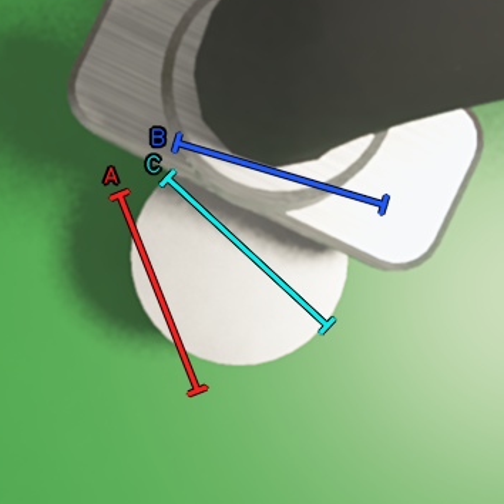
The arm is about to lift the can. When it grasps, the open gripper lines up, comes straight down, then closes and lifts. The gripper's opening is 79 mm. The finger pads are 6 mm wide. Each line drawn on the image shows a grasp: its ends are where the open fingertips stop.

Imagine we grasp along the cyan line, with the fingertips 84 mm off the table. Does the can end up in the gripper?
Yes.
